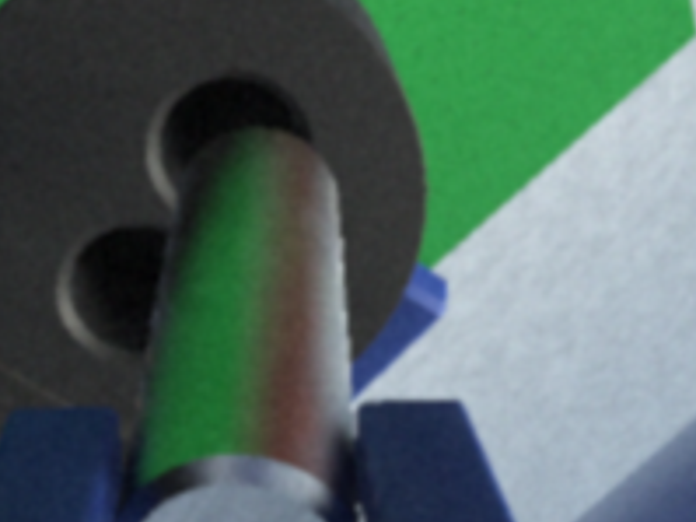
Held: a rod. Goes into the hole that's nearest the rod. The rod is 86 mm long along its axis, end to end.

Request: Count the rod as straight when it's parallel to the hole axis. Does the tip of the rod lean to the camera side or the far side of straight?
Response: It leans to the camera side, by 5°.

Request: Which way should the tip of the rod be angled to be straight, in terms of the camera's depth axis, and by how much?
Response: Away from the camera, 5°

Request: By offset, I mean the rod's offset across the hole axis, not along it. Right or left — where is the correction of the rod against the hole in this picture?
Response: Left
